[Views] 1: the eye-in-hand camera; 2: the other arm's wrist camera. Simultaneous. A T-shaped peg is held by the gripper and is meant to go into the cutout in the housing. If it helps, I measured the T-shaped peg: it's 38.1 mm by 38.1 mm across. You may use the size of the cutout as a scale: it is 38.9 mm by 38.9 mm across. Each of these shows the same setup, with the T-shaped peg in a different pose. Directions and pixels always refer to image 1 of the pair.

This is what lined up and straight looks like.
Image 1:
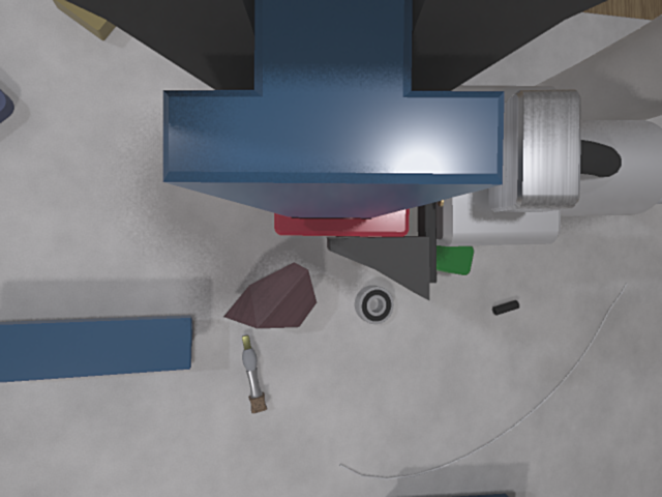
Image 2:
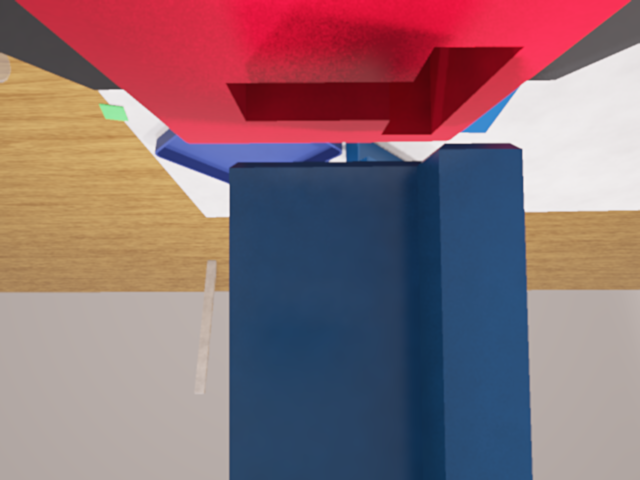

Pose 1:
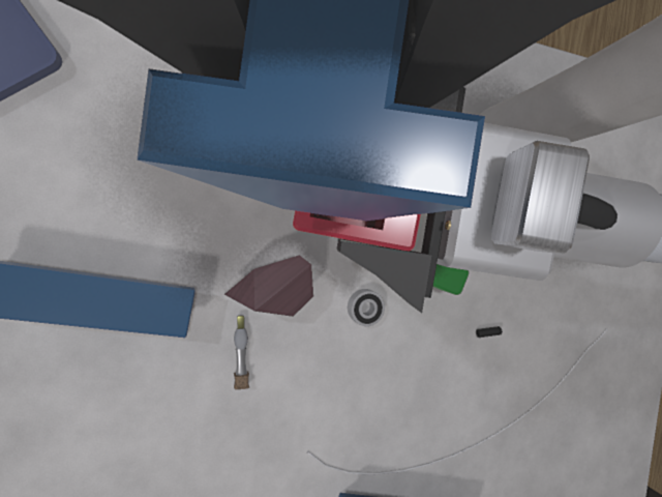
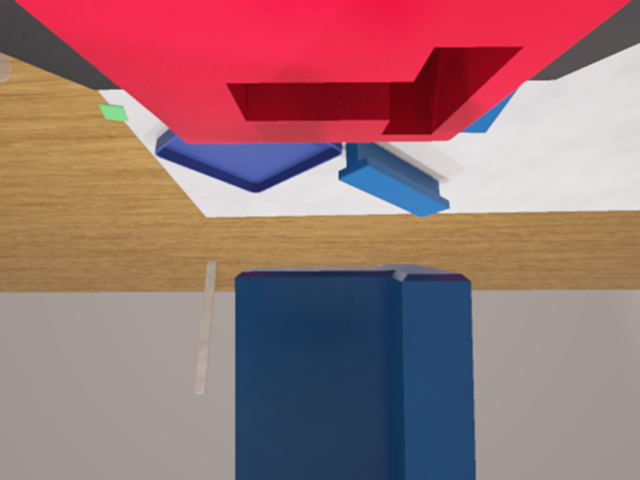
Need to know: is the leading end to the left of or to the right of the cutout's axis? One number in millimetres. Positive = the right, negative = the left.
-12.0
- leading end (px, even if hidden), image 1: [329, 172]
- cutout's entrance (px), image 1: [353, 186]
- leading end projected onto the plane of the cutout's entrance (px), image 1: [330, 179]
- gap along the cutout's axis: 28.6 mm
